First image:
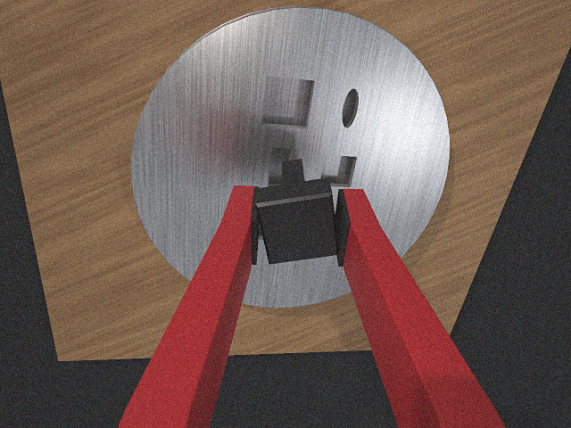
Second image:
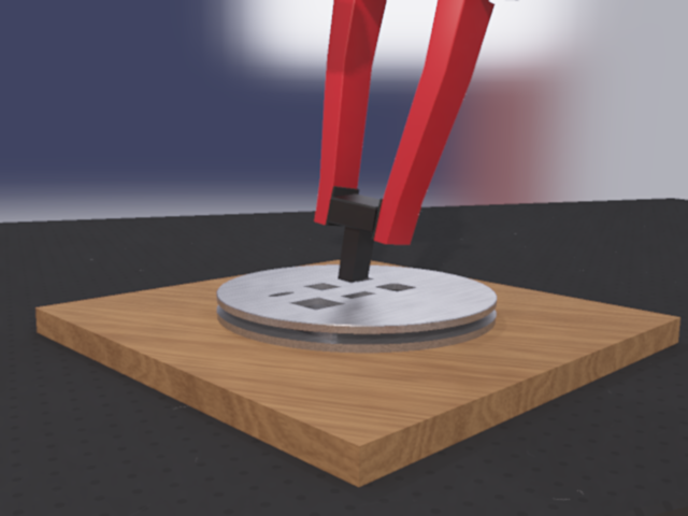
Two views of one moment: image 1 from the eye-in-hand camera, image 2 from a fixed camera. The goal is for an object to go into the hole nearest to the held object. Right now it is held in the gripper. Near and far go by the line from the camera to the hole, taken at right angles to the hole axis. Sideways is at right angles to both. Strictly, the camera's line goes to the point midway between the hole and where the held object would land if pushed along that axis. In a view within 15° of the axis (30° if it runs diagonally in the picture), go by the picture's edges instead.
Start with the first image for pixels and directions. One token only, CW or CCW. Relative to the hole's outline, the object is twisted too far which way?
CCW

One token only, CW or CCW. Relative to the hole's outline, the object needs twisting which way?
CW

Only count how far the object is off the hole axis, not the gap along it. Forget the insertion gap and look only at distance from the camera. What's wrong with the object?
Too far from the camera.

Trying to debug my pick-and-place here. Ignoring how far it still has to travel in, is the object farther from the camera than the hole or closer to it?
Farther

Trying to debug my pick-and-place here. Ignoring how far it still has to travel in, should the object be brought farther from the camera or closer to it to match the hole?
Closer

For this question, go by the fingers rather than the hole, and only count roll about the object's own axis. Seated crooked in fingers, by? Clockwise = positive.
-12°

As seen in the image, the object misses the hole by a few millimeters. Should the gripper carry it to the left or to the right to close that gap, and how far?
To the left, 4.4 mm

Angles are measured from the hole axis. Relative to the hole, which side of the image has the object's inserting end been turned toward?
Right
